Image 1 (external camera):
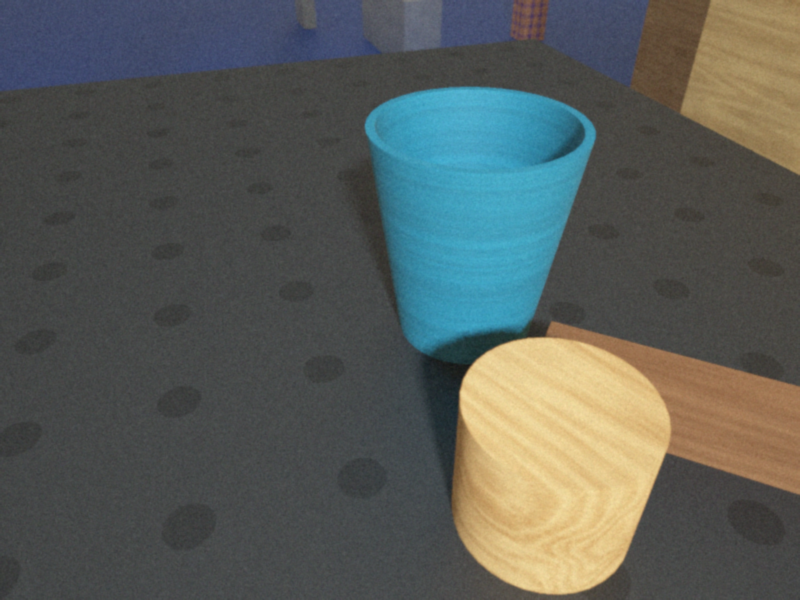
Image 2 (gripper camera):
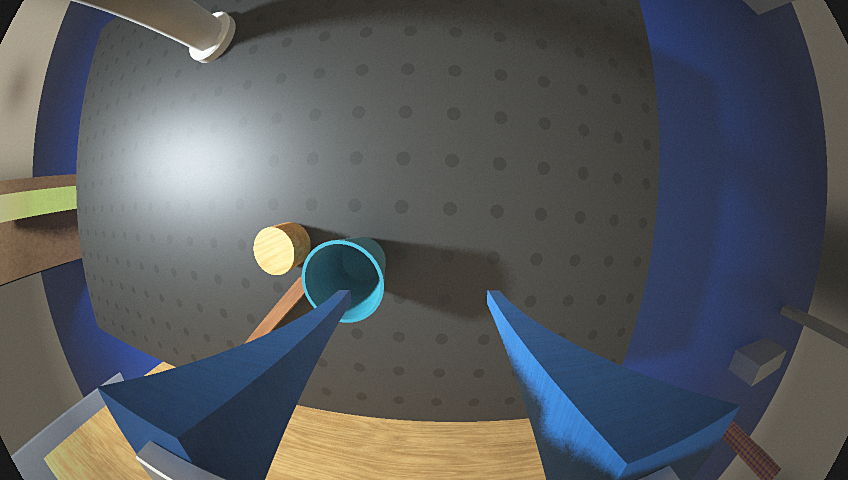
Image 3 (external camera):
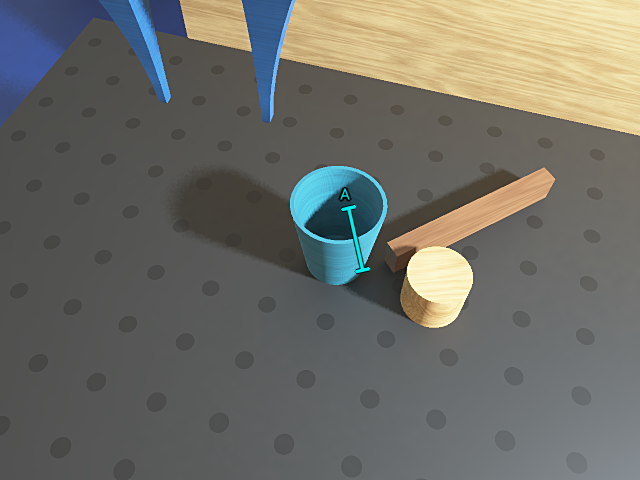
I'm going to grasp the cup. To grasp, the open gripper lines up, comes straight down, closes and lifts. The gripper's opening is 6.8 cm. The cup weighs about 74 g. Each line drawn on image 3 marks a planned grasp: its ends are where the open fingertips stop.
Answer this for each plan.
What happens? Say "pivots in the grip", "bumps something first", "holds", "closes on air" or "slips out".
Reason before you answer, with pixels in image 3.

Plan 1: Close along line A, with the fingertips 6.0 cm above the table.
Open fingertips: [348, 208] and [362, 270]
Way in: clear.
The fingers overlap it by 3.4 cm from their tips.
Width at the pads: 0.7 cm
Once gripped, the pads press on it head-on.
Weight: about 74 g
Center of mass: [336, 234], 3.8 cm horizontally from the middle of where it's gripped
The pads can hold that.
Answer: holds
